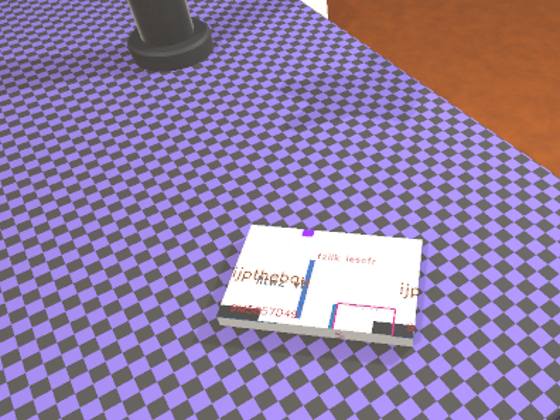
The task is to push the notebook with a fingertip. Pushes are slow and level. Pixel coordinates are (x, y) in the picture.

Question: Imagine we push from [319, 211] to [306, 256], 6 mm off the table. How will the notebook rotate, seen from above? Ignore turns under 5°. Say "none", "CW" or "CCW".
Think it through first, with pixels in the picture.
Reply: In the picture, it goes mostly down.
The center of mass is at [325, 280].
The push's line passes left of the center of mass.
Pushing down, left of the center of mass, turns it counterclockwise.
Answer: CCW
